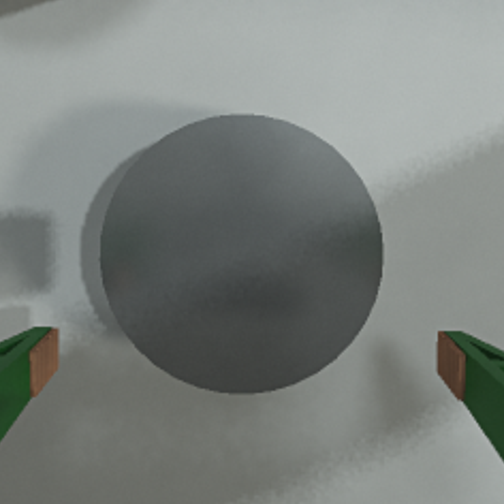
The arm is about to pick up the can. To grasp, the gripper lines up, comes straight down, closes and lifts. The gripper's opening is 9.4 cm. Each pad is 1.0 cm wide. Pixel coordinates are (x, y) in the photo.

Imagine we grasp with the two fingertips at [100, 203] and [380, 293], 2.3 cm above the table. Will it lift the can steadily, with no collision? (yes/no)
yes
